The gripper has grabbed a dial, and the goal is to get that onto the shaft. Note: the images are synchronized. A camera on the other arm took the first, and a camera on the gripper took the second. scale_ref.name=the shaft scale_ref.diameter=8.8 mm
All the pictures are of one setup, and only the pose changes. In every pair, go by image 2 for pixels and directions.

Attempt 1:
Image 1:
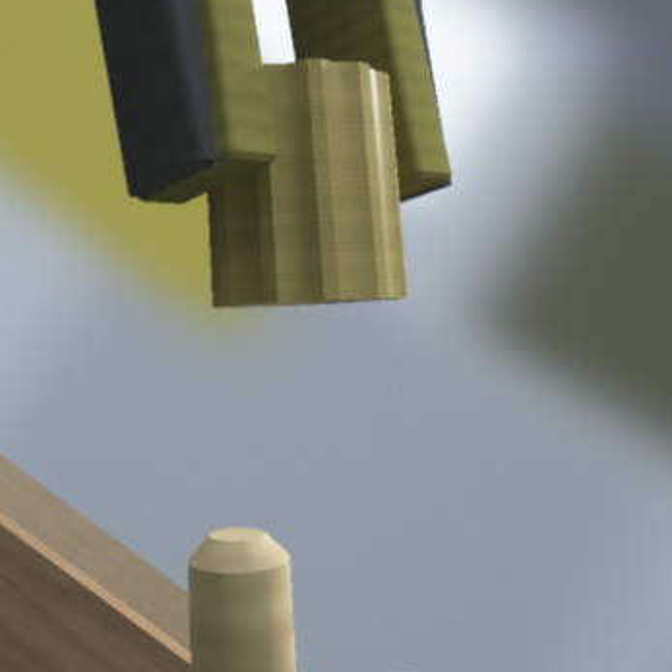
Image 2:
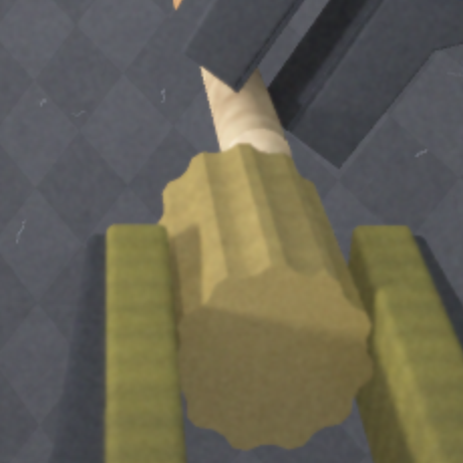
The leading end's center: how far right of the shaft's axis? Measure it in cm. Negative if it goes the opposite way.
-0.41

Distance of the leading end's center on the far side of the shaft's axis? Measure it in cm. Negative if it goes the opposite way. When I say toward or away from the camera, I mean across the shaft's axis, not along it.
-0.63

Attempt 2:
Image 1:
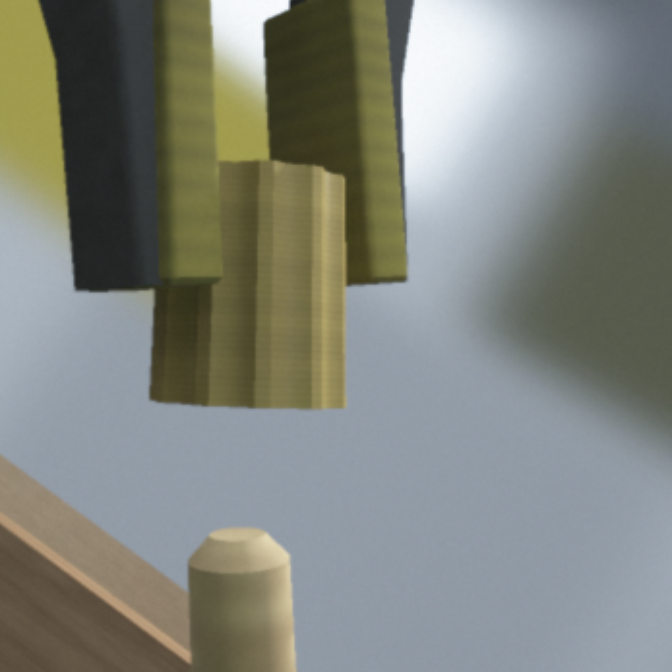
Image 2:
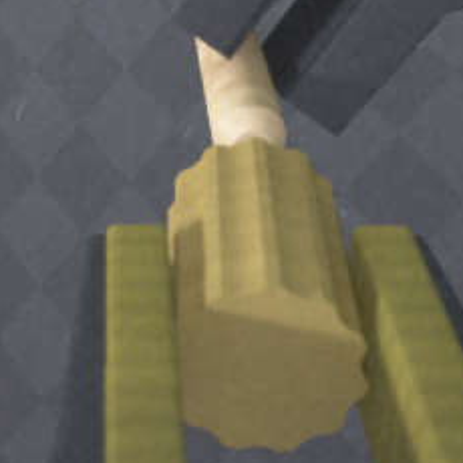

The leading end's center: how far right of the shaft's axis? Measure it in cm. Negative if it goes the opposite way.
-0.15

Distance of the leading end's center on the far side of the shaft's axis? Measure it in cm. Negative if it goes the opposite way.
-0.06
